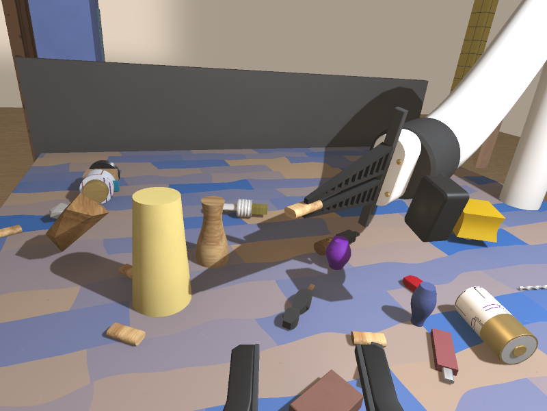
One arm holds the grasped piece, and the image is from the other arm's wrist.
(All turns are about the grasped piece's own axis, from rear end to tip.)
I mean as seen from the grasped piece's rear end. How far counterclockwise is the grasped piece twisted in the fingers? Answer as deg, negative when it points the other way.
-16
